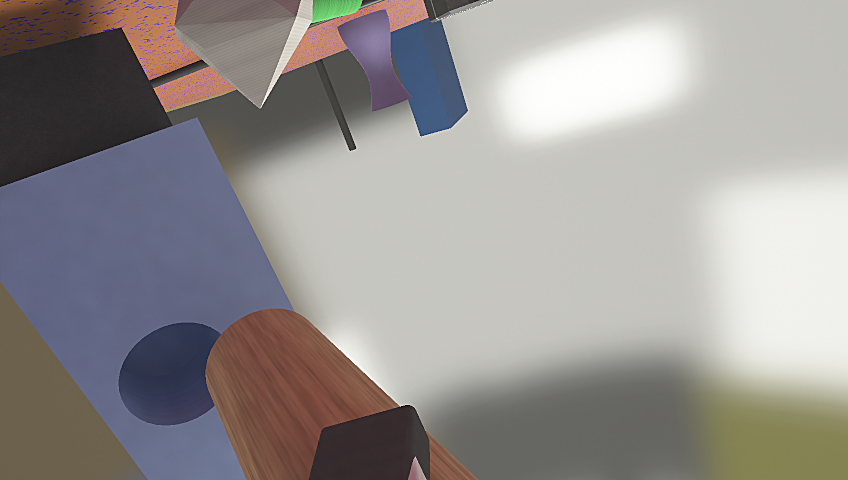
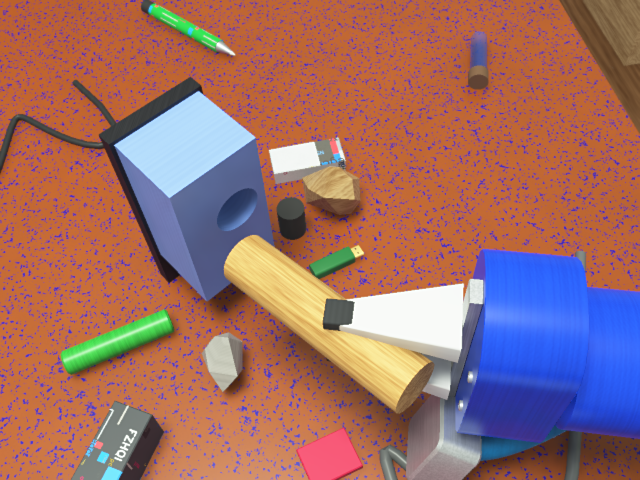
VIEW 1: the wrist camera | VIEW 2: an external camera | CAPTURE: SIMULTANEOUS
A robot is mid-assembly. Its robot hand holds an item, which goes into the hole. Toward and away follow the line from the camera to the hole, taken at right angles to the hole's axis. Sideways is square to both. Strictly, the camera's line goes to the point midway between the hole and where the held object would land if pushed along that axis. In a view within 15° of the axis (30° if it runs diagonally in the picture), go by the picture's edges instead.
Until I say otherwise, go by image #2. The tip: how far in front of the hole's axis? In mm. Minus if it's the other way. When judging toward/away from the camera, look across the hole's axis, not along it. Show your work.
Image #2: tip at (243, 258), hole at (237, 209)
Image #1: tip at (267, 363), hole at (180, 373)
Let g be the gap along the axis, d the offset away from image #2's camera, and s the offset downward in image #2
s ≈ 16.4 mm
In image #2 it looks 18.9 mm out along the axis: 0.85 g + 0.53 d - 0.01 s = 18.9
In image #1 it looks 8.0 mm out along the axis: 0.38 g - 0.86 d - 0.34 s = 8.0
Solving: g = 25.3 mm, d = -4.6 mm
=> 4.6
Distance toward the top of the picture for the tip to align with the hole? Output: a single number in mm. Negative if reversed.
16.4
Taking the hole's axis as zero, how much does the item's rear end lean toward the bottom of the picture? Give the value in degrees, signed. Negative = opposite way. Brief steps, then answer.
Tip at (243, 258)
50 mm back along its center line: (315, 311)
If it were straight, that would be at (309, 320)
The difference has a component of 9.7 px toward the top of the picture
At about 2.09 px/mm, that's 9.7 / 2.09 = 4.6 mm
Its rear end leans asin(4.6 / 50) = 5° that way, so its tip points toward the bottom of the picture
=> -5
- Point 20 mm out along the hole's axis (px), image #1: (196, 402)
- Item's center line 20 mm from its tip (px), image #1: (295, 402)
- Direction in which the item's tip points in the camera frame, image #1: [-0.55, -0.20, 0.81]
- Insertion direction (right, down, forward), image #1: [-0.59, -0.11, 0.80]
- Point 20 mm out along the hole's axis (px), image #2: (261, 231)
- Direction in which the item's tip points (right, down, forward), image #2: [-0.73, -0.50, 0.46]
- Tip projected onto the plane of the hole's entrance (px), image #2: (213, 229)
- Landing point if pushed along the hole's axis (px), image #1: (237, 334)
